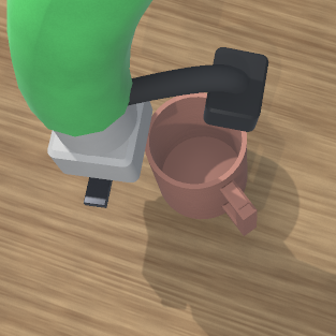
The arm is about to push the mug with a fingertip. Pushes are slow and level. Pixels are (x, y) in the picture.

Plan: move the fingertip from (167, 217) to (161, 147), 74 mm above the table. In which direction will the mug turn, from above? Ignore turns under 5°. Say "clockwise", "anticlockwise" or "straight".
clockwise
